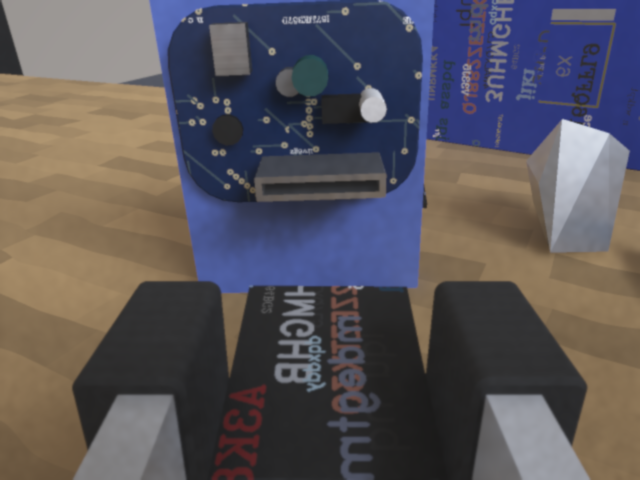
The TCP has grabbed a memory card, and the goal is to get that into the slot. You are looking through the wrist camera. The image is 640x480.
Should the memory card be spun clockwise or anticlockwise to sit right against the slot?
anticlockwise

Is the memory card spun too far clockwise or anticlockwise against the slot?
clockwise

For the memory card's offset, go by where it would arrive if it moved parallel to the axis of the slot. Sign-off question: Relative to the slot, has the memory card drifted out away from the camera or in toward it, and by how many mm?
Out away from the camera, 4 mm

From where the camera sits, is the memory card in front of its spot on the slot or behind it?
behind

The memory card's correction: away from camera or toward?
Toward the camera.

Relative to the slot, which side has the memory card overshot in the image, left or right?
Right

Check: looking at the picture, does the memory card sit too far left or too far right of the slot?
Too far right

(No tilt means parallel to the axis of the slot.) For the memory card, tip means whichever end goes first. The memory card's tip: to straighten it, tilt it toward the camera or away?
Away, by 5°.
